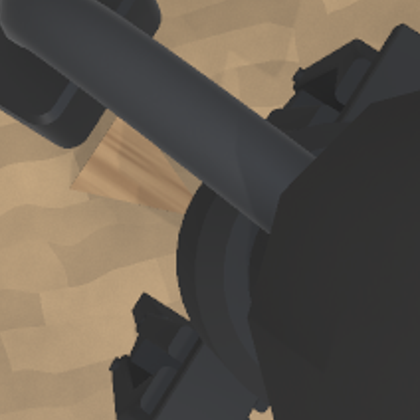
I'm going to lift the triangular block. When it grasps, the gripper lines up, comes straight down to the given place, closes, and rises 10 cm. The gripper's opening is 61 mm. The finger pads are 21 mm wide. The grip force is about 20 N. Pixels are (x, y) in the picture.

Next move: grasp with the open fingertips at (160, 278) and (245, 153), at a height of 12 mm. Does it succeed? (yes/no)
yes
